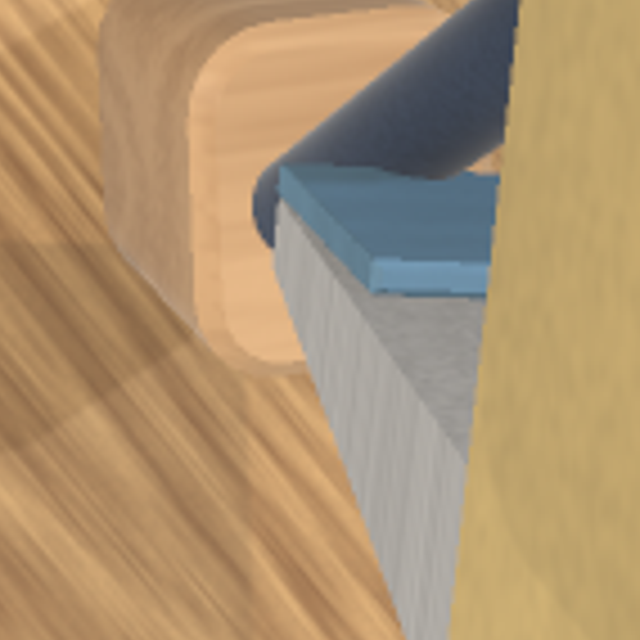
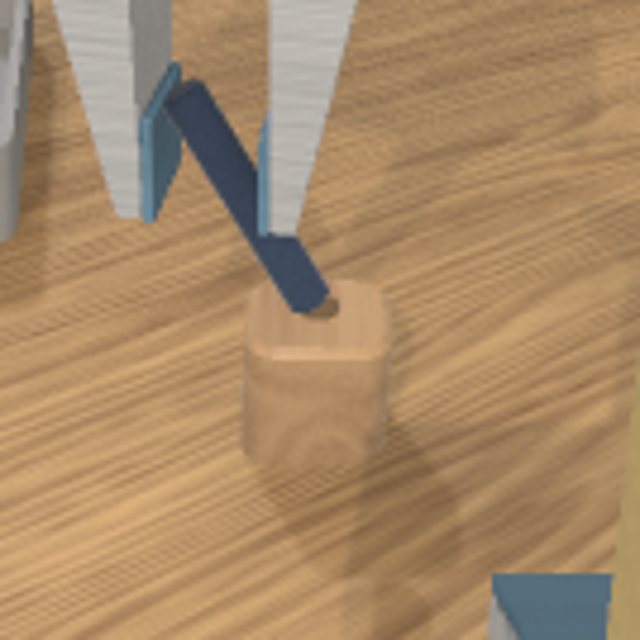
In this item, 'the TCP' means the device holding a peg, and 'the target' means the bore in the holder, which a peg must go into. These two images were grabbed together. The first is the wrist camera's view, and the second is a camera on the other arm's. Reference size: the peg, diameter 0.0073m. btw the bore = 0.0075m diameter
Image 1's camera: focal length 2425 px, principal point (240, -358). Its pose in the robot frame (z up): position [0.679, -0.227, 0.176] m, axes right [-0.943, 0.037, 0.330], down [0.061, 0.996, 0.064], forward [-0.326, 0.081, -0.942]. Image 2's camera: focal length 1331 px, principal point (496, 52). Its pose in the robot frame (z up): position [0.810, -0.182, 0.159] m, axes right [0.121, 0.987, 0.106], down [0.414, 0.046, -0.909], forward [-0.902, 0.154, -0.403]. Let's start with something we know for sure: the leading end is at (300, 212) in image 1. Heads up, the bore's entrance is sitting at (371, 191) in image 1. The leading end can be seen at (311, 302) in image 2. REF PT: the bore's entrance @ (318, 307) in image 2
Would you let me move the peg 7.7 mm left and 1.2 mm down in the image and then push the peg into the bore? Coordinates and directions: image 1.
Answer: No. That move goes the wrong way. Swing the peg's back end 2° left and 30° down in the image, pivoting on its leading end. Move the peg 7.7 mm right and 1.2 mm down in the image. Then guide it straight in.
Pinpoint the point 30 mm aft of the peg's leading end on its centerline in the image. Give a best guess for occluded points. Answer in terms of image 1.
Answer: (486, 73)
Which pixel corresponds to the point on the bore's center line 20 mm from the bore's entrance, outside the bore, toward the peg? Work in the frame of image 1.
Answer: (496, 282)
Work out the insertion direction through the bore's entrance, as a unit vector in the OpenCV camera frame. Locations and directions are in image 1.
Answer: [-0.33, -0.06, 0.94]
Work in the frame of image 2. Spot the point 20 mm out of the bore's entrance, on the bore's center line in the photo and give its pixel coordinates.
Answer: (325, 207)
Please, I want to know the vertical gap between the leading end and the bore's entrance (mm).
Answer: 6.5 mm
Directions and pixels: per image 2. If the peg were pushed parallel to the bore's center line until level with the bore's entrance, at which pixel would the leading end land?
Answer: (309, 334)
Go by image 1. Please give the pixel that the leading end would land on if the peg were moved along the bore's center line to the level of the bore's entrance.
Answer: (266, 185)
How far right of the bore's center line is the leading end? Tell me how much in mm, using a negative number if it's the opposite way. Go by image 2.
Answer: -1.2
